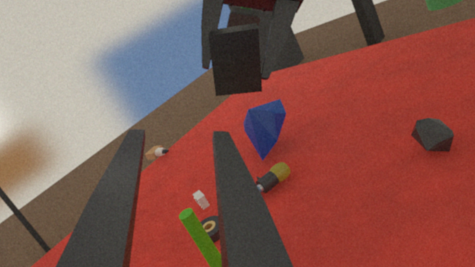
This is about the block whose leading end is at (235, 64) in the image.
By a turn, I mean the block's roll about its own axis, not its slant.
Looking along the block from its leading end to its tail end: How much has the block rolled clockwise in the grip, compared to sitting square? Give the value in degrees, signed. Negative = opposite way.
-17

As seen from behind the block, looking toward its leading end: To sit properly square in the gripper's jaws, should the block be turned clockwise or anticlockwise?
Anticlockwise
